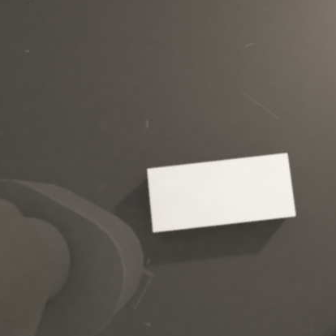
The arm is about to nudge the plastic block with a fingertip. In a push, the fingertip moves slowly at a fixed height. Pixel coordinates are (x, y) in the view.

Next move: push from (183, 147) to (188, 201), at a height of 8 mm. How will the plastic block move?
It slides, and turns counterclockwise by about 30° (seen from above).
